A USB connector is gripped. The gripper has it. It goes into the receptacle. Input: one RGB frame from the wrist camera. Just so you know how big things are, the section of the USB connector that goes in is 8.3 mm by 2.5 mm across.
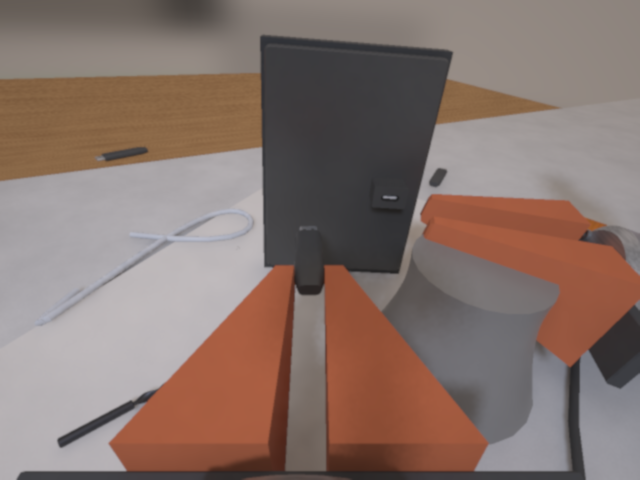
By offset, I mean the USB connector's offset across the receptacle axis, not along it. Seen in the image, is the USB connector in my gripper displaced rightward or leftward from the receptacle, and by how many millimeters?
Leftward, 41.9 mm
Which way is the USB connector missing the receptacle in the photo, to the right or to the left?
It's missing it to the left.
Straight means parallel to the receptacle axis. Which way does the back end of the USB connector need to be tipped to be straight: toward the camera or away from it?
The back end needs to be tipped away from the camera.
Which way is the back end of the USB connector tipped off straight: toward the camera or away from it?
The back end is tipped toward the camera.
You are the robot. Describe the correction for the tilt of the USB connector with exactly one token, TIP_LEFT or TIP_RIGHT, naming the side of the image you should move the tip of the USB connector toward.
TIP_RIGHT
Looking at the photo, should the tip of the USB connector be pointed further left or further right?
It should be pointed further right.
